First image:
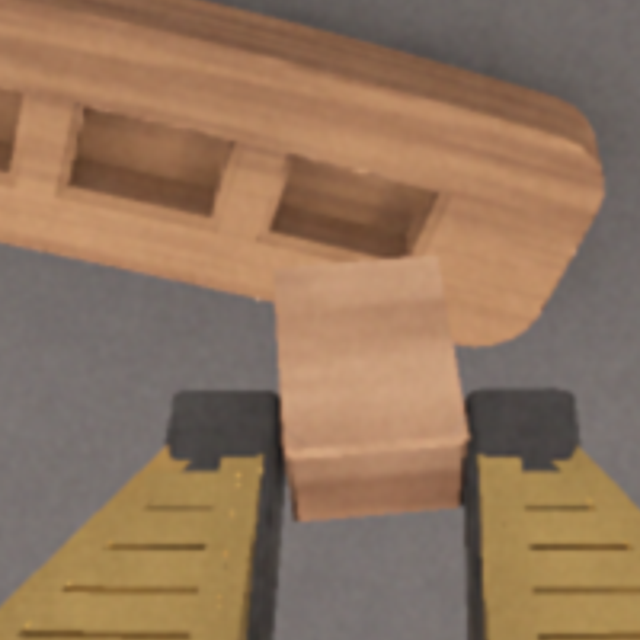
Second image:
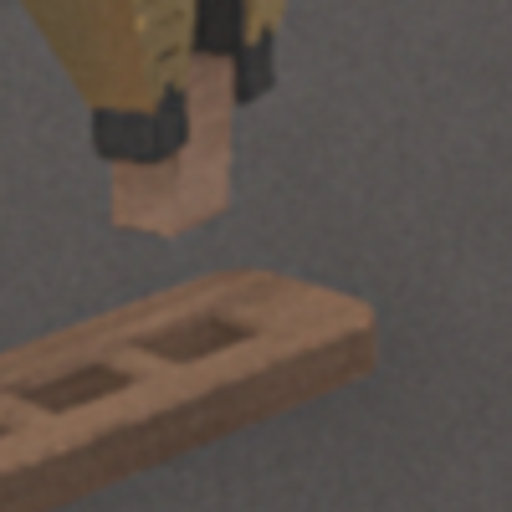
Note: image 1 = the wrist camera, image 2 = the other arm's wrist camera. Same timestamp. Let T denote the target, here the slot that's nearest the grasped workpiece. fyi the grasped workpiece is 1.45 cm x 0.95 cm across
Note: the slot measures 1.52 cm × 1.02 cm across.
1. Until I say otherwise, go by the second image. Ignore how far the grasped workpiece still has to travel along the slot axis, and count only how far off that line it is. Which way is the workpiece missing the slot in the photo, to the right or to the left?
It's missing it to the left.

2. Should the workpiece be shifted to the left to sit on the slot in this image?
No

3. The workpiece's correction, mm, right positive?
3 mm

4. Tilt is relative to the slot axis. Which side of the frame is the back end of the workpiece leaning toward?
Right

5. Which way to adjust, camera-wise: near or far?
Near.
